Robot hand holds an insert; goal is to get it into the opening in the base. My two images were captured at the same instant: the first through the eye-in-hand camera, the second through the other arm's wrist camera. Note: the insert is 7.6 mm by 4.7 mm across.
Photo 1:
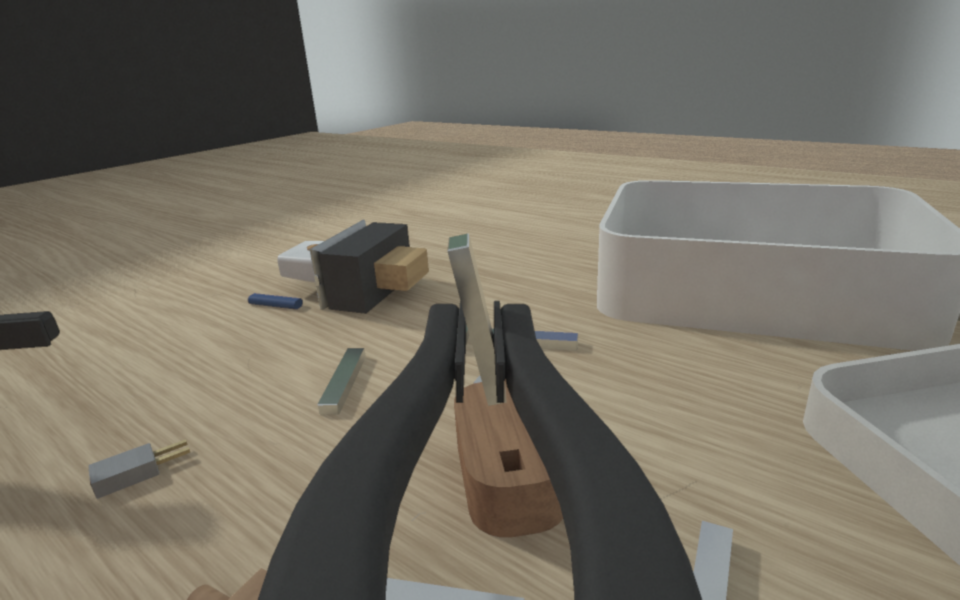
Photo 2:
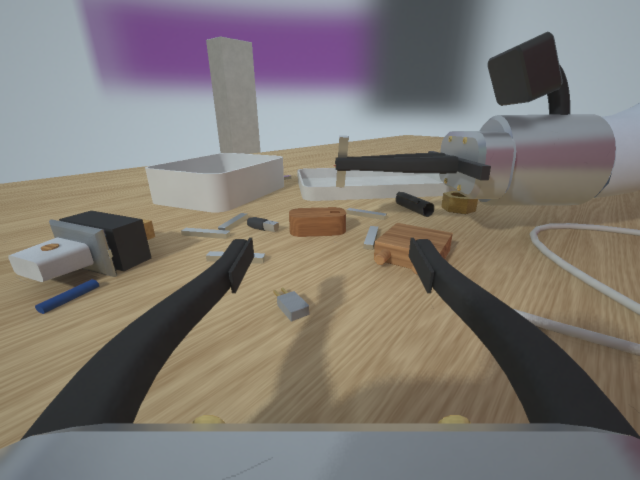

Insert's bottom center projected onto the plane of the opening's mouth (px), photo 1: (500, 471)
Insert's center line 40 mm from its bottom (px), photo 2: (343, 139)
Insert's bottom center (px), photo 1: (497, 395)
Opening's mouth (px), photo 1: (512, 460)
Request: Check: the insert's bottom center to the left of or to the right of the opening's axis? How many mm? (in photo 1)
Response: Left, 3.2 mm
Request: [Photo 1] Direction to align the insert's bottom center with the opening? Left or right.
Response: Right
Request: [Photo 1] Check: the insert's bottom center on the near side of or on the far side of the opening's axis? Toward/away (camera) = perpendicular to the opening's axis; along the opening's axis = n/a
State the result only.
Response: Near side
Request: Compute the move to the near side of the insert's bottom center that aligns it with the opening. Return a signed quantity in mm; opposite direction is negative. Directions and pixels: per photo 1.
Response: -4.5
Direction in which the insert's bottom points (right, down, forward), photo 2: [-0.06, 0.85, 0.53]
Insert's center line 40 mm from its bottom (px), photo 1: (461, 253)
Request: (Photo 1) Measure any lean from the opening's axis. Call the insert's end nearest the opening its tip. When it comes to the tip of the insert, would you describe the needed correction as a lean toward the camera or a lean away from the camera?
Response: Toward
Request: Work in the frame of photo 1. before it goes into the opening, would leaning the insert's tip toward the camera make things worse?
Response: no
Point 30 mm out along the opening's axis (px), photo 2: (335, 179)
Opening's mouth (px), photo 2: (334, 212)
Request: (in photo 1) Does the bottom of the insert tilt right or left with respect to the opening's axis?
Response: Right
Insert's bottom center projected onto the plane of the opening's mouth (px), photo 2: (339, 213)
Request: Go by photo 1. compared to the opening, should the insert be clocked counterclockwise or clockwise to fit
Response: counterclockwise
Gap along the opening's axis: 24.6 mm
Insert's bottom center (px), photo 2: (340, 186)
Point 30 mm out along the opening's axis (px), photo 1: (508, 367)
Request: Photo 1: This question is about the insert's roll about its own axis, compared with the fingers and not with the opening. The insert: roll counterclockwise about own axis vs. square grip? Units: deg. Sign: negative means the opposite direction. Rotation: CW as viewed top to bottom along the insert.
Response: 1
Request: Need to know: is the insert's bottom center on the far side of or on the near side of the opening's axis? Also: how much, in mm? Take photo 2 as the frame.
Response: Near side, 3.3 mm
